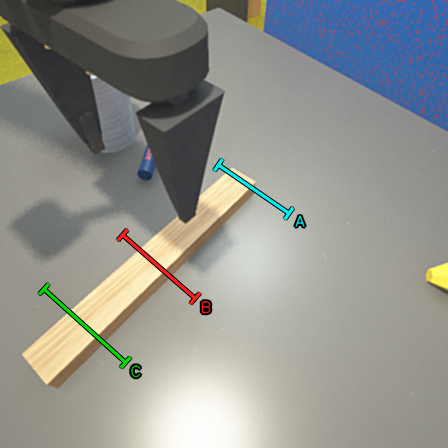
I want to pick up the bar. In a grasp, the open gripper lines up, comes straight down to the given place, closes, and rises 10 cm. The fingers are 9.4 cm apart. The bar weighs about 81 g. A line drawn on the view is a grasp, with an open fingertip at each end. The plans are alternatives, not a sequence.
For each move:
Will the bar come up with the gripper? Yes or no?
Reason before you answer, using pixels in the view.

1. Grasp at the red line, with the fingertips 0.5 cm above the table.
Open fingertips: (122, 235) and (195, 298)
Way in: clear.
The fingers overlap it by 1.4 cm from their tips.
Width at the pads: 2.9 cm
Once gripped, the pads press on it head-on.
Weight: about 81 g
Center of mass: (160, 258), 0.6 cm horizontally from the middle of where it's gripped
The pads can hold that.
Answer: Yes

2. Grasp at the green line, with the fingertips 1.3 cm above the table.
Open fingertips: (44, 289) and (125, 362)
Way in: clear.
The fingers overlap it by 0.6 cm from their tips.
Width at the pads: 3.0 cm
Once gripped, the pads press on it about 5° from head-on.
Weight: about 81 g
Center of mass: (160, 258), 7.8 cm horizontally from the middle of where it's gripped
The pads can hold that.
Answer: Yes
